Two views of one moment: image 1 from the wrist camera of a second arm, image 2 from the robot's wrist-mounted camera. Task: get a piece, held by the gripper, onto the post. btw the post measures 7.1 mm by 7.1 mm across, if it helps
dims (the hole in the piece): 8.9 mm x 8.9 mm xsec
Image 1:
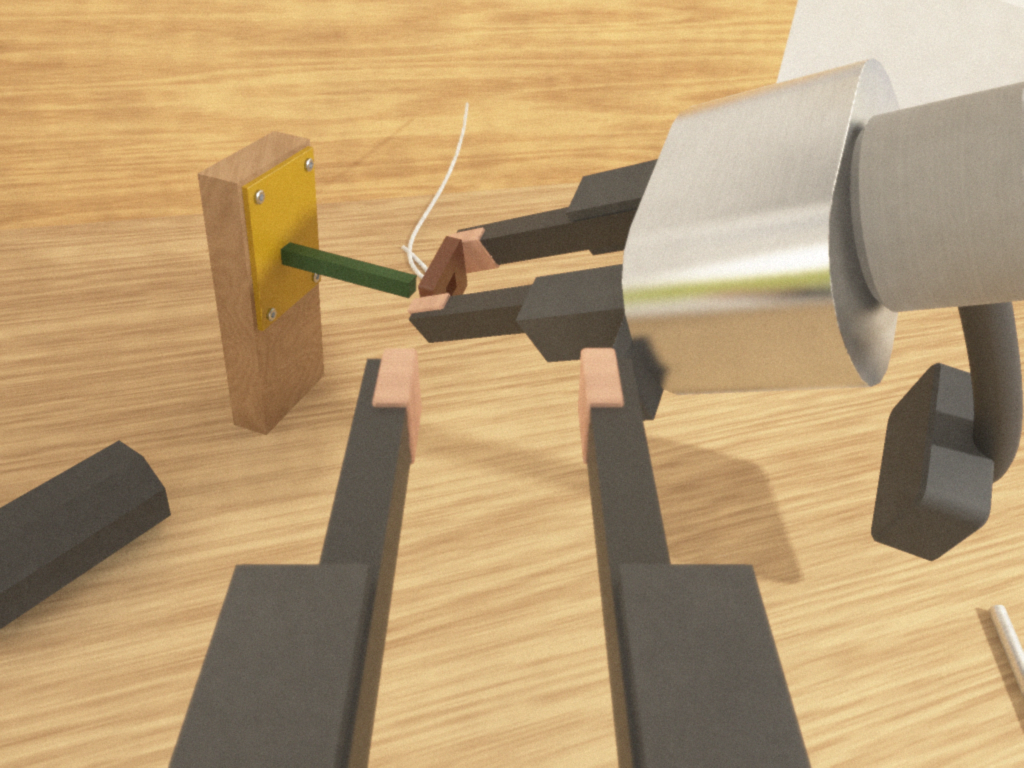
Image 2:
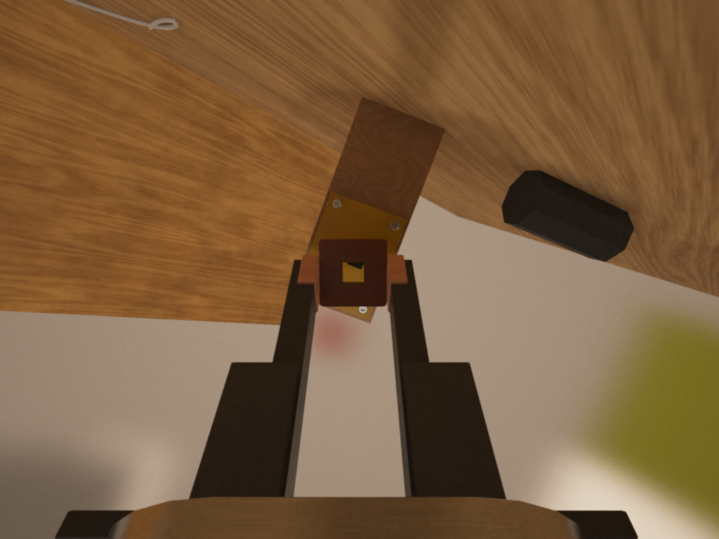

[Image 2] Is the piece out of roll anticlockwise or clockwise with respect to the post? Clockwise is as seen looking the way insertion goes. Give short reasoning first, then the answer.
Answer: Across its leading end, its midline runs from (320, 271) to (386, 271)
Matched to the post, that would run from (322, 259) to (383, 282)
So it's rolled about 21° anticlockwise
=> anticlockwise
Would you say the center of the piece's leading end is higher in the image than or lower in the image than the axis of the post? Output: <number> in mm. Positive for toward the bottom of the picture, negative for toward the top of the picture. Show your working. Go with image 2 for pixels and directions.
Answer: Leading end at (353, 271), post at (356, 259)
Gap along the axis ≈ 10.2 mm
Pushed straight on, it lands at (353, 268)
Its miss has a component of 9.1 px toward the bottom of the picture
Scale that way ≈ 2.21 px/mm
Offset = 9.1 / 2.21 = 4.1 mm
=> 4.1
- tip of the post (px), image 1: (412, 286)
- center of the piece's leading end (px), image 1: (436, 283)
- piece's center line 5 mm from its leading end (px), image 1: (448, 286)
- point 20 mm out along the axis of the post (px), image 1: (459, 299)
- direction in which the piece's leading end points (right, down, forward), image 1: [-0.94, -0.27, 0.23]
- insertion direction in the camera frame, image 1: [-0.94, -0.27, 0.23]
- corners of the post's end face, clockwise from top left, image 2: (352, 249), (367, 254), (361, 269), (346, 264)
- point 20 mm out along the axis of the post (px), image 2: (356, 264)
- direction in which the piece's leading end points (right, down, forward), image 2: [0.00, -0.12, 0.99]
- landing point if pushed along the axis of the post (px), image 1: (412, 277)
